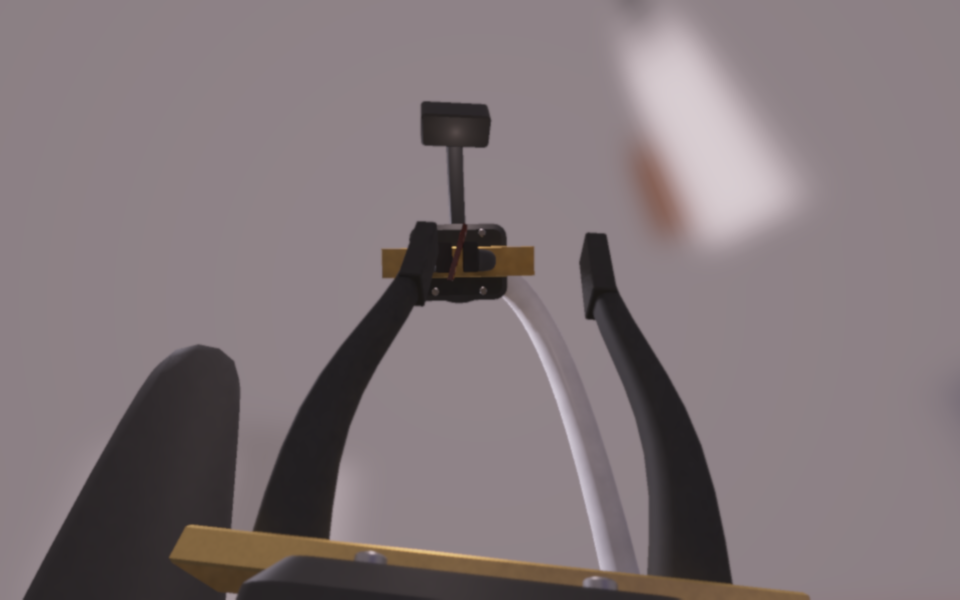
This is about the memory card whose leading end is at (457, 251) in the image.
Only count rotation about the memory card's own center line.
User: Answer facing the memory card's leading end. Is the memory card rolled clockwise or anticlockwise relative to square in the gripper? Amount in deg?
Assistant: Clockwise, 17 degrees
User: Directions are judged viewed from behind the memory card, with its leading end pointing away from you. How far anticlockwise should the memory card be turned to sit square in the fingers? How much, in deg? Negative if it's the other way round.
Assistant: -17
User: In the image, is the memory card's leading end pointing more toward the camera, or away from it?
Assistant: Toward
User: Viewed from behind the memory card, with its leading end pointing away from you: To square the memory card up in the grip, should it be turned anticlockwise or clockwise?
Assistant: Clockwise
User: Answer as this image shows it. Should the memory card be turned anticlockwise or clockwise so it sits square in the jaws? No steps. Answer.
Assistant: Anticlockwise
